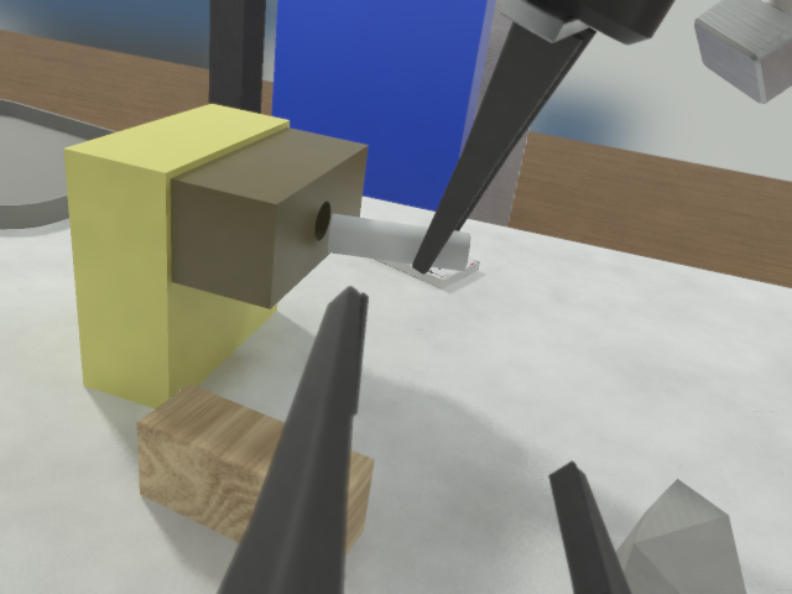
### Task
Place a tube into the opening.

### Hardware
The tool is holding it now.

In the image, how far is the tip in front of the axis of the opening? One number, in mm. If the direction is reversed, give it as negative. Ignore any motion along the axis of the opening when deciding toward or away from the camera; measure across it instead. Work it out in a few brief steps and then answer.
Tip at (330, 233), opening at (323, 221)
Gap along the axis ≈ 3.9 mm
Pushed straight in, it lands at (322, 231)
Its miss has a component of 1.5 px away from the viewer
Scale that way ≈ 0.78 px/mm
Offset = 1.5 / 0.78 = 1.9 mm
So: -1.9
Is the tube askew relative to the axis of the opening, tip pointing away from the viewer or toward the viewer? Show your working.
If it were straight, the tube would be seen about 72° from end-on
It's seen about 85° from end-on
Its rear end leans 85 - 72 = 13° away from the viewer, so its tip points toward the viewer
So: Toward
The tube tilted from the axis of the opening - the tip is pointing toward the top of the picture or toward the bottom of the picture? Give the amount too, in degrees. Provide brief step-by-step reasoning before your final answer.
Tip at (330, 233)
50 mm back along its center line: (448, 249)
If it were straight, that would be at (445, 261)
The difference has a component of 12.3 px toward the top of the picture
At about 2.42 px/mm, that's 12.3 / 2.42 = 5.1 mm
Its rear end leans asin(5.1 / 50) = 6° that way, so its tip points toward the bottom of the picture
So: Down, 6°
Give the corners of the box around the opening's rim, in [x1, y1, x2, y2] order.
[314, 201, 330, 241]
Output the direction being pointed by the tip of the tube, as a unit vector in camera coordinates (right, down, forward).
[-0.99, -0.14, -0.02]
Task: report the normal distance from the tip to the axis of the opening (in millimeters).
4.6 mm
